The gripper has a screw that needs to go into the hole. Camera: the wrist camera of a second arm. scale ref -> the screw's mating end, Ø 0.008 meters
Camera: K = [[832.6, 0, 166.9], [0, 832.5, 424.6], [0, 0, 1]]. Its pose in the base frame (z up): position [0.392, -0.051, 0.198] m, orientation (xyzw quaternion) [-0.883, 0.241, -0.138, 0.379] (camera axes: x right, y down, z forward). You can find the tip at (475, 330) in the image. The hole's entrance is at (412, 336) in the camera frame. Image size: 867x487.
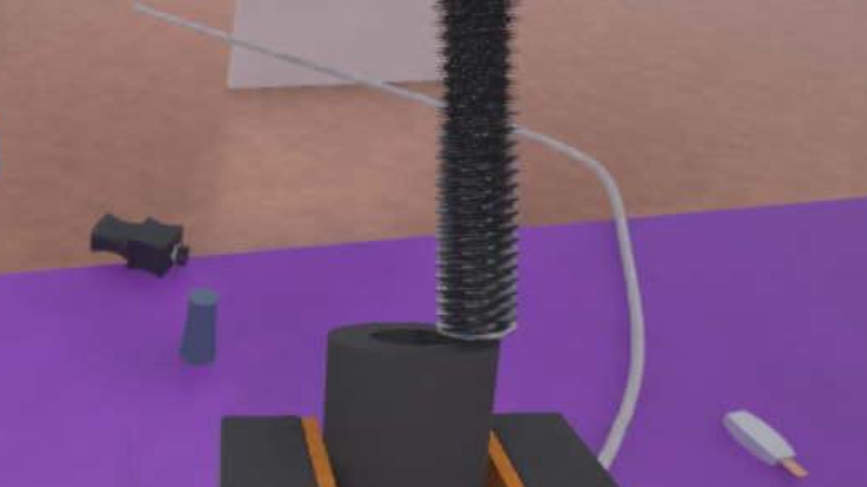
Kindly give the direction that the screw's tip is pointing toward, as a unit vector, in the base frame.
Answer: [-0.03, -0.41, -0.91]
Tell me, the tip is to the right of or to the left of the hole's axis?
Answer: right
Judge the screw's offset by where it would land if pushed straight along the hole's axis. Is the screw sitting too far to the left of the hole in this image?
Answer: No
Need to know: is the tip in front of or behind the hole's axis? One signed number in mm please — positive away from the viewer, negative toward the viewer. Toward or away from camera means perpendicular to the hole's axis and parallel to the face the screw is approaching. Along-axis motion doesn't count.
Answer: -2
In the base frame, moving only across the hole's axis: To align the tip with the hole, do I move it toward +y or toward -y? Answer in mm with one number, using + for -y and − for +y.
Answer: -6
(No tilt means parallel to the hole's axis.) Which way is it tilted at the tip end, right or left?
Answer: right
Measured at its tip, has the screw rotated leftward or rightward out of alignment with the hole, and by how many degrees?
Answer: Rightward, 5°
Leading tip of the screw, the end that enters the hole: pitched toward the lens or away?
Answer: Away
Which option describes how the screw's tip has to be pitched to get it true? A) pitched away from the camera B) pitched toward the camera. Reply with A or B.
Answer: B
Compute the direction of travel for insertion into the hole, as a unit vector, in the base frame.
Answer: [-0.17, -0.40, -0.90]
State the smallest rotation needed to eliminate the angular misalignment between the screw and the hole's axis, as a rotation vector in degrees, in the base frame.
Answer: [0, 7, -3]
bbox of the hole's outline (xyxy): [370, 329, 455, 345]
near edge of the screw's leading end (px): (476, 341)
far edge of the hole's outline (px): (414, 329)
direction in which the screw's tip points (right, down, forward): [0.13, 0.93, 0.36]
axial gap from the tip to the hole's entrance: 1 mm
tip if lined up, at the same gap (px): (412, 324)
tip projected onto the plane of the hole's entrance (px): (474, 343)
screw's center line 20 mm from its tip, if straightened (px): (497, 122)
